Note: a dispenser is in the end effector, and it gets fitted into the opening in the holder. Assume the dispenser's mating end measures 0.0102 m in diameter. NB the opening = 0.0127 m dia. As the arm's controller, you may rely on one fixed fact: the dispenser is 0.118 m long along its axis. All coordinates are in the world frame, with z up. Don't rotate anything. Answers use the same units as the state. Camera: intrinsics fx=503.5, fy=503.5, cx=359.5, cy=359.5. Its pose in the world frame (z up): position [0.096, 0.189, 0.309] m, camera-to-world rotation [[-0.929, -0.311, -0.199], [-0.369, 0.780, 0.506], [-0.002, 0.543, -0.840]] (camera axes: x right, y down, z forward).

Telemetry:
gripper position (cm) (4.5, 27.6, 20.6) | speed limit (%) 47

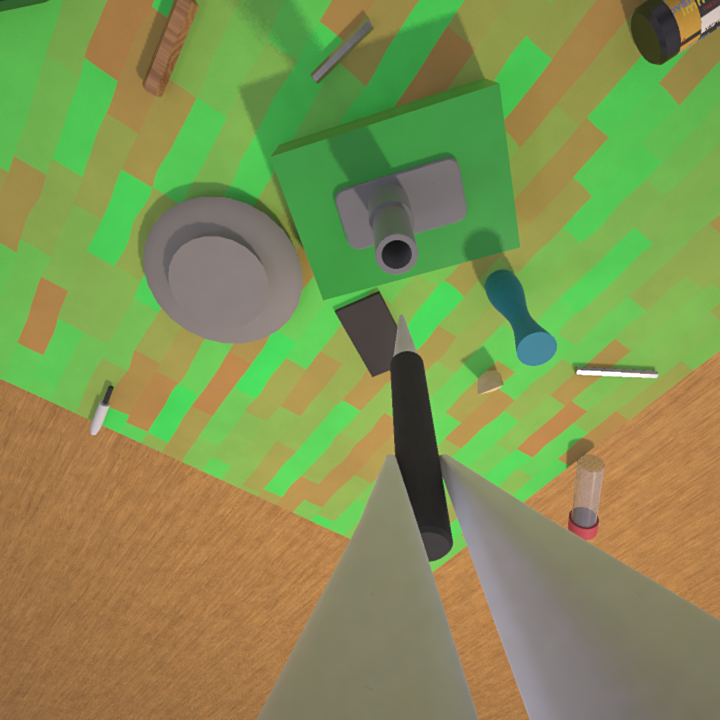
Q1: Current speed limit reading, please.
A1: 47%

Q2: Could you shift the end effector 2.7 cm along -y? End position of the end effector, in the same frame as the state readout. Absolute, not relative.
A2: (4.5, 24.9, 20.6)

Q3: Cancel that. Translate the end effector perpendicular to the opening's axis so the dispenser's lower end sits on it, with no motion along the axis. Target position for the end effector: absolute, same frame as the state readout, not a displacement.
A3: (5.7, 25.3, 20.6)
